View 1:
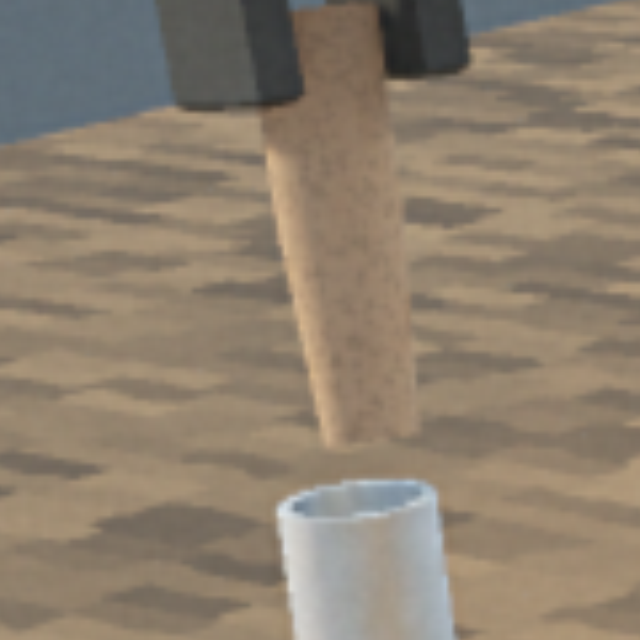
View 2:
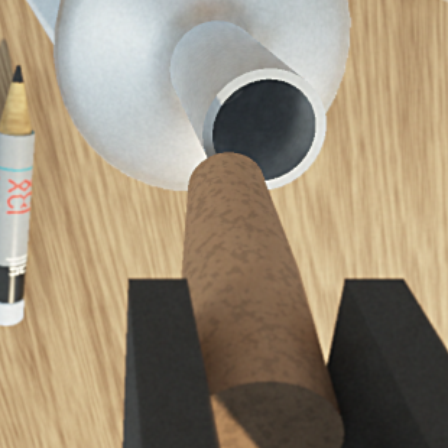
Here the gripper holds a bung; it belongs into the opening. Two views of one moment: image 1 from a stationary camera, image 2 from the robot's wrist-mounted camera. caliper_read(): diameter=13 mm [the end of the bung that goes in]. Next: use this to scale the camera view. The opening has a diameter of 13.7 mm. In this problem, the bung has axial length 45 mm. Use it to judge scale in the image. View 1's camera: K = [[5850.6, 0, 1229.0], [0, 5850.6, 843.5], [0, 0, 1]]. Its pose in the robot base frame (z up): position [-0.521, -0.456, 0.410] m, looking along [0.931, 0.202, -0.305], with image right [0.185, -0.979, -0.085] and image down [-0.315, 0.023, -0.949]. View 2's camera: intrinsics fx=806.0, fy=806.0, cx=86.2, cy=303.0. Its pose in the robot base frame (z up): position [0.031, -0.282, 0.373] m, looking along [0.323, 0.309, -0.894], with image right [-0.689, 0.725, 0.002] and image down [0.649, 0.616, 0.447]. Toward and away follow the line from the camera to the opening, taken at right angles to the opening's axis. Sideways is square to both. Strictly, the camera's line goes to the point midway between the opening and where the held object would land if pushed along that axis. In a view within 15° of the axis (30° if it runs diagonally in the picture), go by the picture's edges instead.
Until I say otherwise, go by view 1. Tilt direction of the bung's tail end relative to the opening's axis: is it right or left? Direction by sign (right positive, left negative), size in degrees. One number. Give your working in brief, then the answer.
Tip at [372, 440]
30 mm back along its center line: [330, 152]
If it were straight, that would be at [334, 156]
The difference has a component of 3.3 px left
At about 9.79 px/mm, that's 3.3 / 9.79 = 0.3 mm
Its tail end leans asin(0.3 / 30) = 1° that way, so its tip points right
Answer: -1
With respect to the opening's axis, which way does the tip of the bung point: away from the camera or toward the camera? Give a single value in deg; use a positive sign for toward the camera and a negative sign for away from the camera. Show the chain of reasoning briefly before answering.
If it were straight, the bung would be seen about 77° from end-on
It's seen about 89° from end-on
Its tail end leans 89 - 77 = 12° away from the camera, so its tip points toward the camera
Answer: +12
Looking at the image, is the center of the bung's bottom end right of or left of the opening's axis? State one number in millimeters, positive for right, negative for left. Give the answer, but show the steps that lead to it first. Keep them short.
Tip at [372, 440], opening at [356, 500]
Gap along the axis ≈ 4.3 mm
Pushed straight in, it lands at [377, 480]
Its miss has a component of 23.5 px right
Scale that way ≈ 9.73 px/mm
Offset = 23.5 / 9.73 = 2.4 mm
Answer: +2.4
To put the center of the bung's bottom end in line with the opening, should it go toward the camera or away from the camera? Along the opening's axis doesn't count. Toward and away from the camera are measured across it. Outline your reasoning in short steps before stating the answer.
View 1: tip at [372, 440], opening at [356, 500]
View 2: tip at [225, 186], opening at [264, 131]
Let g be the gap along the axis, d the offset away from view 1's camera, and s the offset to the right in view 1
s ≈ 2.4 mm
In view 1 it looks 6.0 mm out along the axis: 0.97 g + 0.23 d = 6.0
In view 2 it looks -8.0 mm across the axis (right is positive): -0.9 d - 0.44 s = -8.0
Solving: g = 4.4 mm, d = 7.7 mm
Answer: Toward
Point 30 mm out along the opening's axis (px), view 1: [318, 214]
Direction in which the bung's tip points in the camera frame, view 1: [0.13, 0.99, 0.11]
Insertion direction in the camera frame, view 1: [0.08, 0.95, 0.30]
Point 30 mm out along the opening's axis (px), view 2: [324, 209]
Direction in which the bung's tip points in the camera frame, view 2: [0.07, -0.61, 0.79]
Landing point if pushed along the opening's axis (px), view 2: [220, 176]
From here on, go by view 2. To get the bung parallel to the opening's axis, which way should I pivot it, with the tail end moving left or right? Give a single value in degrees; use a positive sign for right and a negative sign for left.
+9
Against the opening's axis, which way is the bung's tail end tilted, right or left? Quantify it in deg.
Left, 9°
